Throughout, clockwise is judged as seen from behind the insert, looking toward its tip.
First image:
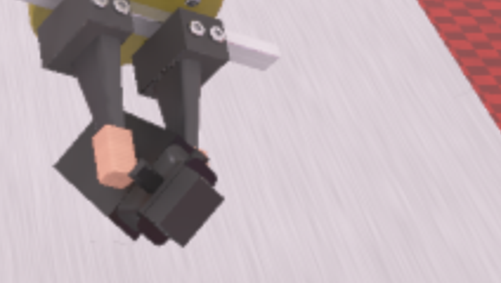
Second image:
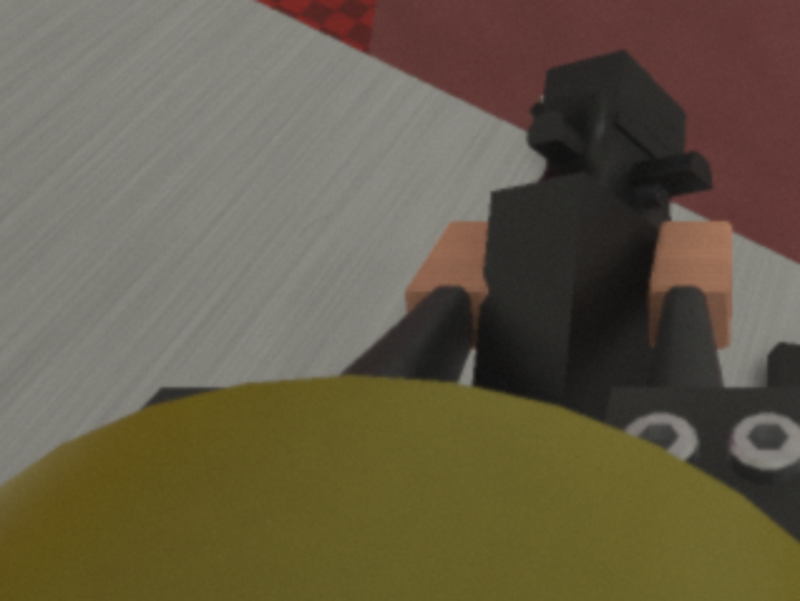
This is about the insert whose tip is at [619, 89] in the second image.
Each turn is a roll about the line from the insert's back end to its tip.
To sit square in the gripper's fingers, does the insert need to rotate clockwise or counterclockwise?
clockwise
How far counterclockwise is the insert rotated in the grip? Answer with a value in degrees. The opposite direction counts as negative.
23.8
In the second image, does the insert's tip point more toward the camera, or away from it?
away
